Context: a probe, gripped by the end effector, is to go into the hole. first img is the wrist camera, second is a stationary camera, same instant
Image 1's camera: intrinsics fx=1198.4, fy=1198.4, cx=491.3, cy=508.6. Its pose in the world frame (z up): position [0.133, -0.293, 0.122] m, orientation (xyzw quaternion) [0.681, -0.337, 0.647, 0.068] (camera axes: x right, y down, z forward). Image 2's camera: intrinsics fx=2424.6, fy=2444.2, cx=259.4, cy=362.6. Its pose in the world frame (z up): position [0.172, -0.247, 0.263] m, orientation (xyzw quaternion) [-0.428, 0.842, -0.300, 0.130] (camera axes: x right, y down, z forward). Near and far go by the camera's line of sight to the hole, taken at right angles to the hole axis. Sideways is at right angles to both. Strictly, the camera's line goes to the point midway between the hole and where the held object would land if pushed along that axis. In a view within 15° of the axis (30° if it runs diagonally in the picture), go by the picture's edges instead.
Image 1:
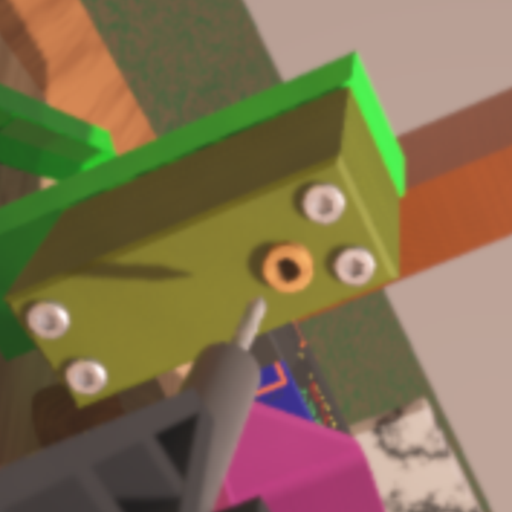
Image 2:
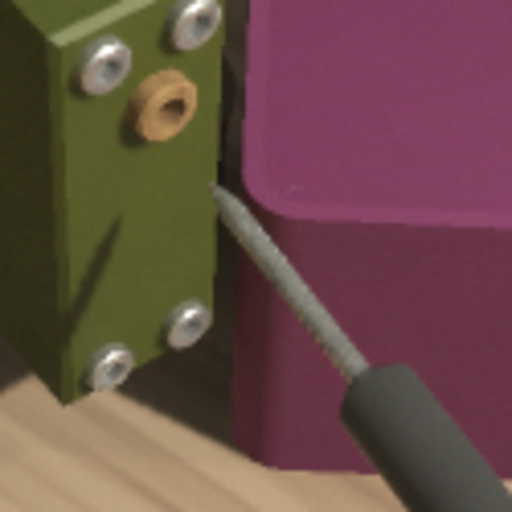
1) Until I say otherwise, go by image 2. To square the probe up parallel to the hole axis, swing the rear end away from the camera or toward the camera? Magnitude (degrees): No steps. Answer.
3° away

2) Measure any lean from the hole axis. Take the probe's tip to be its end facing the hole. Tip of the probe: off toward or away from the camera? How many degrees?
Away, 3°

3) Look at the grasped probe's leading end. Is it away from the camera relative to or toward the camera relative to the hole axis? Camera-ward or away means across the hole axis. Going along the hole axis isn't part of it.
away

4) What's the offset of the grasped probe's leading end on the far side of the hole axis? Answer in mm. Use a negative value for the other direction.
+3.5

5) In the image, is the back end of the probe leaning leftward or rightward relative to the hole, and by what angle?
Leftward, 5°

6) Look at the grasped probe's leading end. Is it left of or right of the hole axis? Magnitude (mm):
2.0 mm left

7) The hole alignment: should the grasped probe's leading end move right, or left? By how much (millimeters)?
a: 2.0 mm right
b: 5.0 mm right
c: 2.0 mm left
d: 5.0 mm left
a

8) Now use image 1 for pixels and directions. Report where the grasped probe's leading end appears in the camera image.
(260, 297)

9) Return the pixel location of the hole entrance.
(287, 270)

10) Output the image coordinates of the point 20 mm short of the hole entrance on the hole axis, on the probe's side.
(276, 321)

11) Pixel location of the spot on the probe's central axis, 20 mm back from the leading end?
(241, 340)

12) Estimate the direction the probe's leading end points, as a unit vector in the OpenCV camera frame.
[-0.03, -0.46, 0.89]

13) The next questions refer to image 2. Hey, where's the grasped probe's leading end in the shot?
(210, 183)

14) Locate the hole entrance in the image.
(169, 114)

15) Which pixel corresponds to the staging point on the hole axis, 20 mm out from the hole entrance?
(282, 230)

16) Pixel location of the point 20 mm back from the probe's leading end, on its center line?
(308, 309)

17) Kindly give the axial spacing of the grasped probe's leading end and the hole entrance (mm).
7.6

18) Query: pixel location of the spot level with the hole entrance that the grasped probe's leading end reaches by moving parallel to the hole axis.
(169, 140)

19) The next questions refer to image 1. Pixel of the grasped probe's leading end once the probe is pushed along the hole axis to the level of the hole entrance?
(264, 279)
